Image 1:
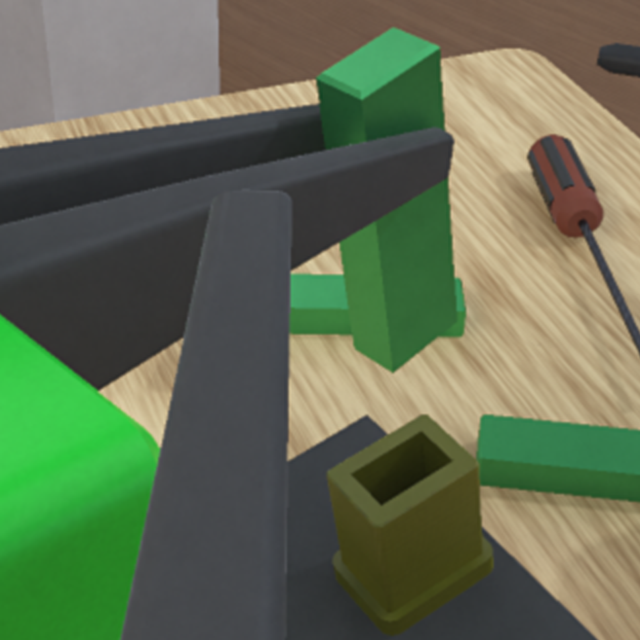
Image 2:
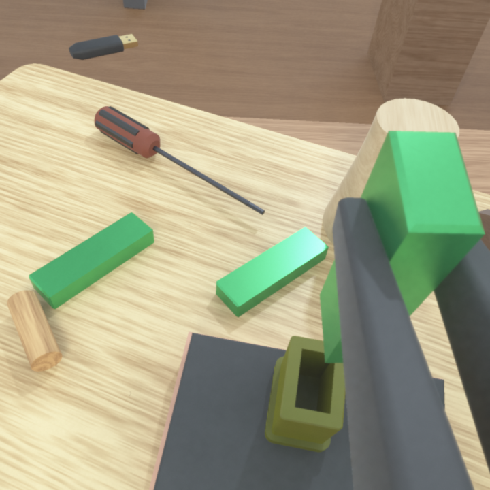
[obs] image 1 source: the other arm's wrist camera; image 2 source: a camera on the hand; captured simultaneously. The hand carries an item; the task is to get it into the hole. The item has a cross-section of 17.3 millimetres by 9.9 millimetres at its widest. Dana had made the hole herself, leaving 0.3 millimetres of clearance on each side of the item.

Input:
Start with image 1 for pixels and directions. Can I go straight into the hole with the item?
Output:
Not yet. Twist the item 10.1° clockwise, as seen from its tail end. Shift the item 4 mm left and 2 mm closer to the camera. Then push it straight in.
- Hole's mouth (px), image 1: (401, 467)
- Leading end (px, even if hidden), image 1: (406, 338)
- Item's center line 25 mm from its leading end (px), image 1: (395, 234)
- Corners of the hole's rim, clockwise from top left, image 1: (350, 473), (421, 430), (453, 460), (381, 506)
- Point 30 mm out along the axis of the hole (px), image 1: (389, 363)
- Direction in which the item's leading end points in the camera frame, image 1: [0.12, 0.72, 0.69]
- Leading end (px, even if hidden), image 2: (341, 328)
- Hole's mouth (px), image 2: (315, 380)
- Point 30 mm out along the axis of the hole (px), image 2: (335, 349)
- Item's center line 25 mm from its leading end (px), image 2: (368, 285)
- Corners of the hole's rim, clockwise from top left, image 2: (301, 348), (335, 354), (330, 414), (294, 407)
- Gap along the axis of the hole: 34 mm
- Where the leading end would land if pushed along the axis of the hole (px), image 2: (318, 367)
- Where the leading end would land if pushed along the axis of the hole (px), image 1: (418, 458)
